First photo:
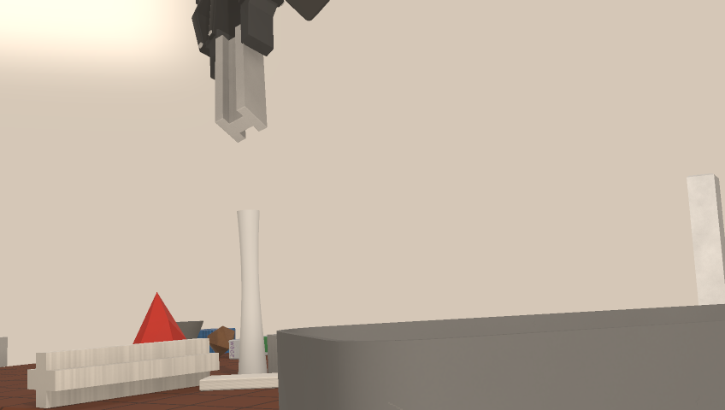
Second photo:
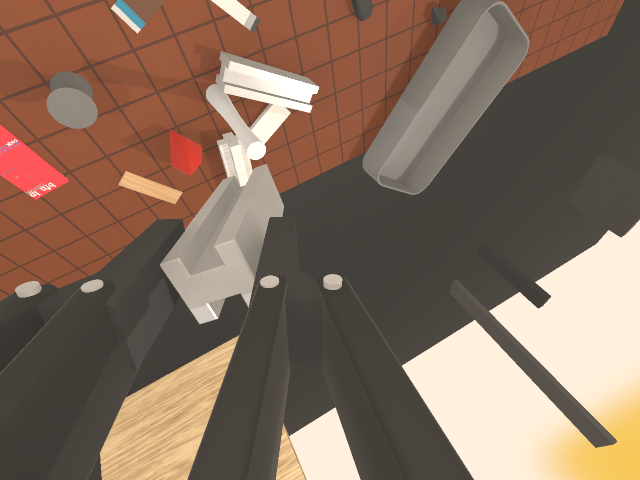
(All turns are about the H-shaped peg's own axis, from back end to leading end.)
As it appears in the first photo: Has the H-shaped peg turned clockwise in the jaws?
yes

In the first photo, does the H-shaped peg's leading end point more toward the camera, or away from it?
toward
